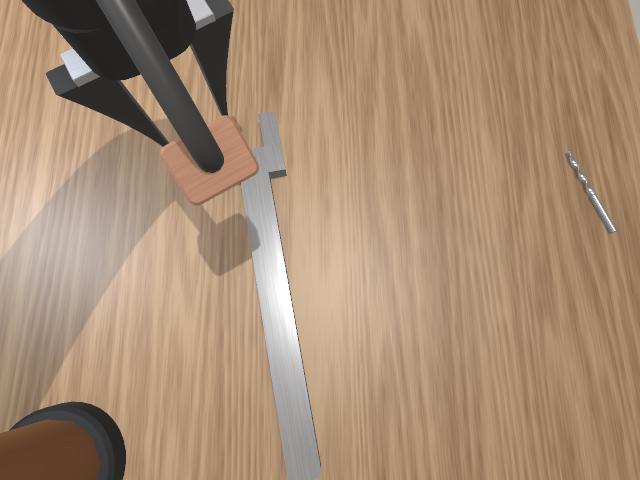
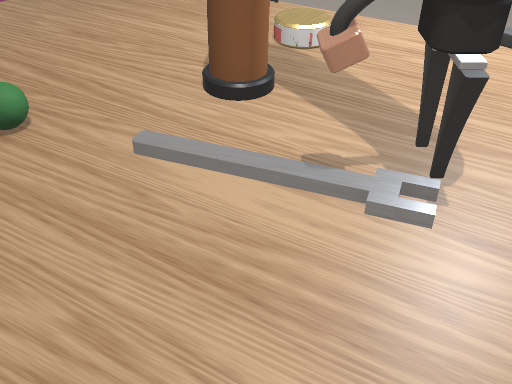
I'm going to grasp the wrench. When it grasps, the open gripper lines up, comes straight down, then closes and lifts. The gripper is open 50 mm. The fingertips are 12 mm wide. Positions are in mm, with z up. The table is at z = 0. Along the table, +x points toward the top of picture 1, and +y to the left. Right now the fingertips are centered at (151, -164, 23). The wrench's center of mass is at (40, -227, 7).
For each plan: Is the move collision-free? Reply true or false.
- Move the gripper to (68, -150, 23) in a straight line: true
